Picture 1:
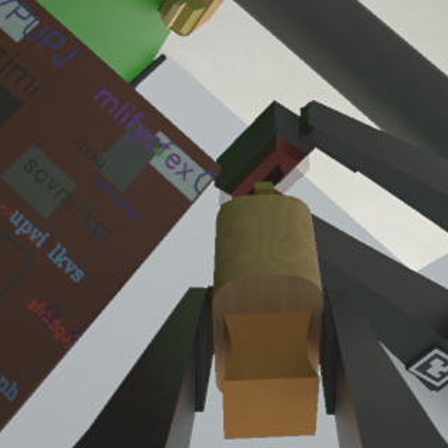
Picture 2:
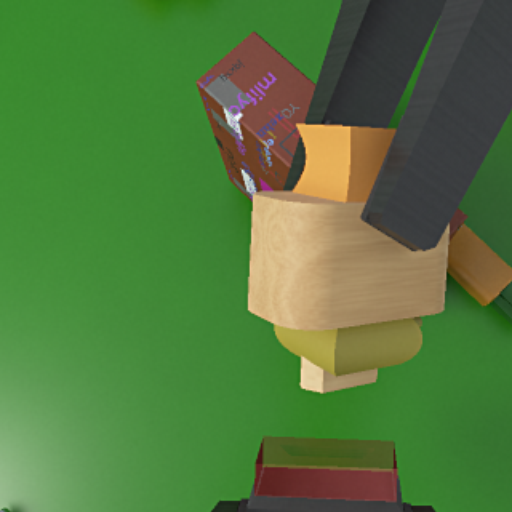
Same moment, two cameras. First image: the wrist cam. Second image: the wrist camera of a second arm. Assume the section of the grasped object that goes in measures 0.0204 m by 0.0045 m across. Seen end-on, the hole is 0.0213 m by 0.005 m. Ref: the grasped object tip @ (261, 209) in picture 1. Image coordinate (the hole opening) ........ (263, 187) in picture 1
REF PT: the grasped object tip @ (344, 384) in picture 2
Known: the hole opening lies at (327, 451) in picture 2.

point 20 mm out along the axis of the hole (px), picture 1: (264, 238)
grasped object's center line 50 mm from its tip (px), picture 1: (269, 377)
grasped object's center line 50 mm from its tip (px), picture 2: (357, 159)
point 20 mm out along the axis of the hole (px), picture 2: (328, 361)
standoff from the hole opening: 13.8 mm
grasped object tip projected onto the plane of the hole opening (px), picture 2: (342, 444)
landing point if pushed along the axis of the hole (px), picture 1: (261, 176)
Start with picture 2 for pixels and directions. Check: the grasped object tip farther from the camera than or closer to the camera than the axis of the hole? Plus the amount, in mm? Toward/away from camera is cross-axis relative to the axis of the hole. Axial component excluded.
farther, 3.6 mm
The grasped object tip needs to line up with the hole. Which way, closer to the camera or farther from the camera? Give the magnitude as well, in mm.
closer, 3.6 mm
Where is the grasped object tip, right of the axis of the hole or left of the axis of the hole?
right
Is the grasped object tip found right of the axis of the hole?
yes
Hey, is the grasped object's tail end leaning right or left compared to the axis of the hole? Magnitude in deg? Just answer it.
right, 2.2°
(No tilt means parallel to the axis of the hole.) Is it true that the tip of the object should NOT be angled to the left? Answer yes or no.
yes
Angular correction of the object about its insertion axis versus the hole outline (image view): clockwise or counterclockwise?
clockwise
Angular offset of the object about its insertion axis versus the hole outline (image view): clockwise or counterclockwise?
counterclockwise
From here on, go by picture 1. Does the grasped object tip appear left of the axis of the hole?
yes
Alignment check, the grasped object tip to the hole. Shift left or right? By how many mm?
right, 0.8 mm
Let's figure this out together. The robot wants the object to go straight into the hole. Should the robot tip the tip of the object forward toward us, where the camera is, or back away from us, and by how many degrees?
Forward toward us, 1.5 degrees.
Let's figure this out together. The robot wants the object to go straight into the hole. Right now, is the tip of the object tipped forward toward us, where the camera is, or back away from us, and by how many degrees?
Back away from us, 1.5 degrees.
